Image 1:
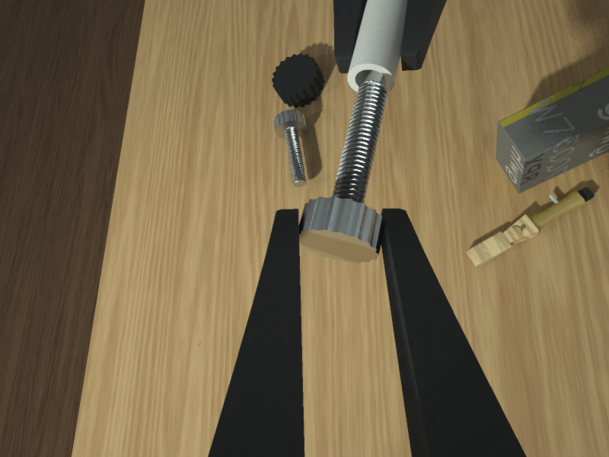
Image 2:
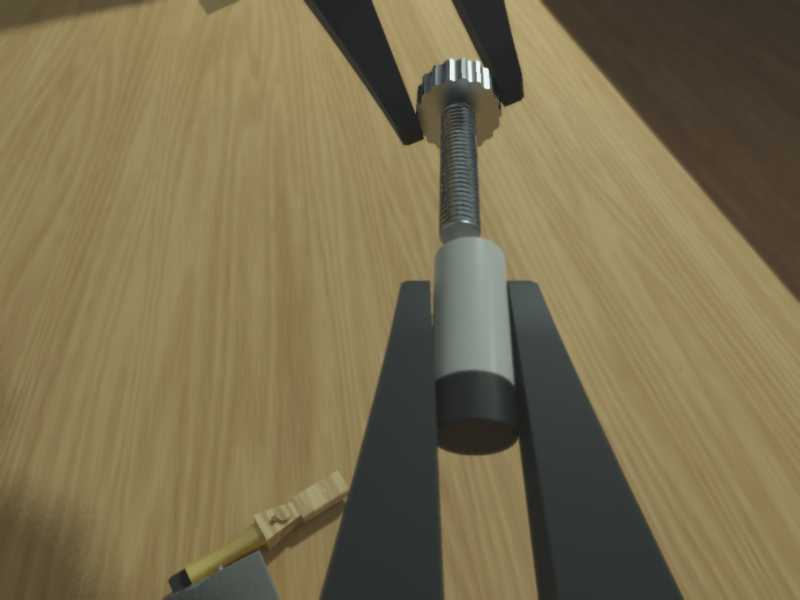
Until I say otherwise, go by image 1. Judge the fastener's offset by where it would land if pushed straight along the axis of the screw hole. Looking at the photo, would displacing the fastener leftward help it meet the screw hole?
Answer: Yes

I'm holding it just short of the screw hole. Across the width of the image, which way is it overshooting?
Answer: To the right.

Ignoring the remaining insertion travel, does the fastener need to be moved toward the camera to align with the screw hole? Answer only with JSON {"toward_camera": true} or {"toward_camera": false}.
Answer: {"toward_camera": false}
